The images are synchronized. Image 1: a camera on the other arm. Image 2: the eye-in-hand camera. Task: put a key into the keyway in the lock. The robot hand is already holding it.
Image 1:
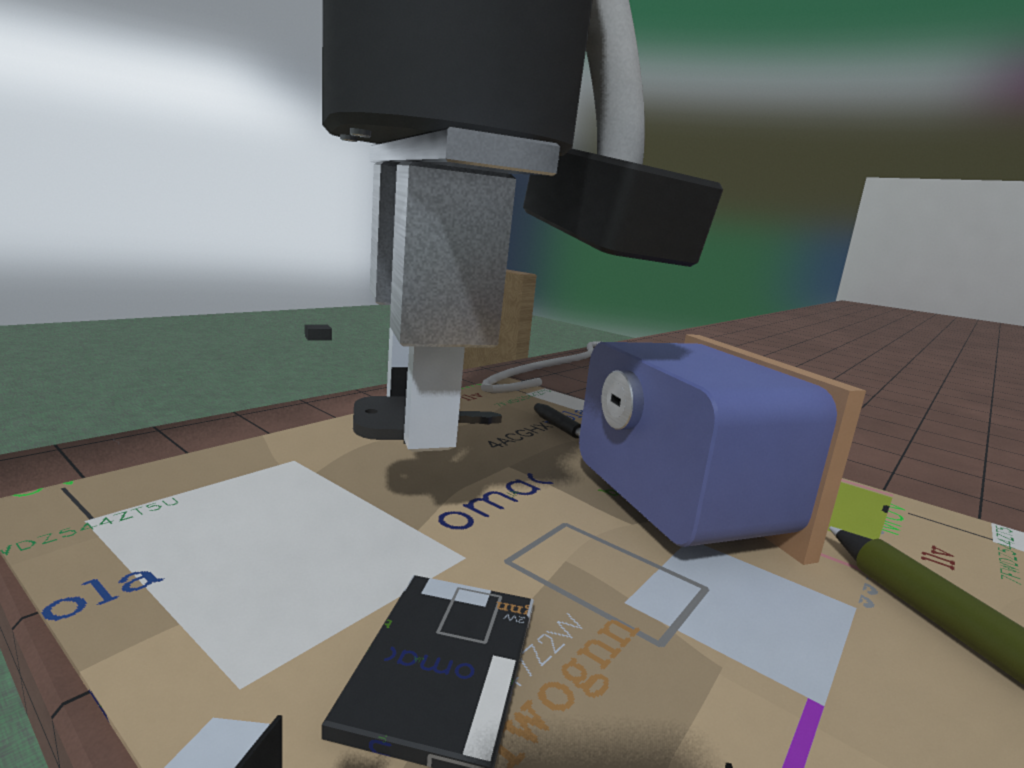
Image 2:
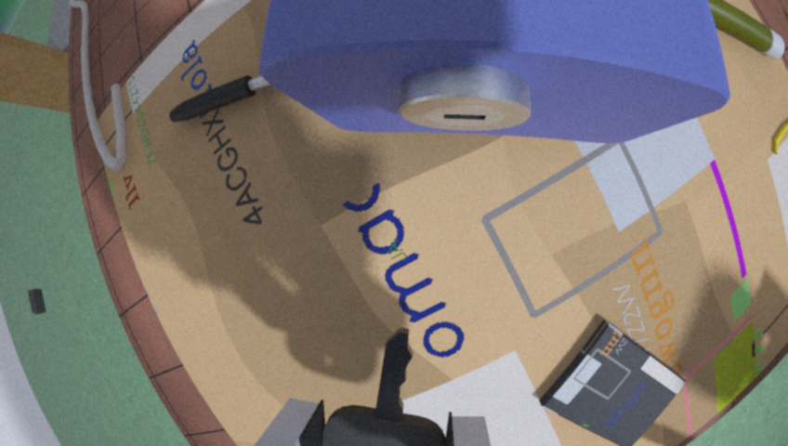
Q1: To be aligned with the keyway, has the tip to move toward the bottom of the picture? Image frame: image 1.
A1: No
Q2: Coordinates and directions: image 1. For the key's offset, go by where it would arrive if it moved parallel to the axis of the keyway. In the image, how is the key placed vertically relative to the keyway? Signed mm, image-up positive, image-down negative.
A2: -5.3 mm
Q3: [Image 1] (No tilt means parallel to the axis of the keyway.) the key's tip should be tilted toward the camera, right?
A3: no
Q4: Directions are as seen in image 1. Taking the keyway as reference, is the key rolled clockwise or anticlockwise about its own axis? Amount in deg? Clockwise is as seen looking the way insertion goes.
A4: Clockwise, 3°
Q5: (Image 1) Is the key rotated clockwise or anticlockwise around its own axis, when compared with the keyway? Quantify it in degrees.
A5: Clockwise, 3°
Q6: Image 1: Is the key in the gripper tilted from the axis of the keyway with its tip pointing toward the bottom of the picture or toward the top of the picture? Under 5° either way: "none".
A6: none
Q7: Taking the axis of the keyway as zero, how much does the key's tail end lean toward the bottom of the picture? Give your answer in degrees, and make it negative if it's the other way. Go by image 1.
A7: -3
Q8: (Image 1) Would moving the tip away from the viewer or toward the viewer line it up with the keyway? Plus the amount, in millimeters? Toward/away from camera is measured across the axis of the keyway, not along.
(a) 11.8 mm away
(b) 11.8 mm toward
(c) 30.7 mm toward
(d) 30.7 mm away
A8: b
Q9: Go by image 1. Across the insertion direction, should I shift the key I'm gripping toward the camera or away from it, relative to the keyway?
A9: I should shift it toward the camera.
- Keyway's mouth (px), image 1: (615, 400)
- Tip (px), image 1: (501, 418)
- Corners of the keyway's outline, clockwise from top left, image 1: (611, 393), (621, 398), (620, 407), (610, 401)
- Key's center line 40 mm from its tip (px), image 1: (380, 416)
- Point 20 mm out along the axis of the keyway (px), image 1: (563, 401)
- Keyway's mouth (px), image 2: (464, 116)
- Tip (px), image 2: (404, 330)
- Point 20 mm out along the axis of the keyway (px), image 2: (461, 246)
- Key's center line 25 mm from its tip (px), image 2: (386, 429)
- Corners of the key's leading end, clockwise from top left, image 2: (400, 327), (409, 328), (408, 333), (398, 332)
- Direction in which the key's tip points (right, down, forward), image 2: [0.14, -0.99, -0.07]
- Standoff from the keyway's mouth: 38.1 mm
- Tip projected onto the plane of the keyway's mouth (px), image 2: (411, 128)
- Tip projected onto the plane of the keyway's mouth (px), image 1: (599, 415)
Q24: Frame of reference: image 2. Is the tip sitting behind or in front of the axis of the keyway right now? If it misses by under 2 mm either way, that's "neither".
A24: Behind
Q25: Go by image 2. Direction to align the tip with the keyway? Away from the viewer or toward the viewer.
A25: Toward
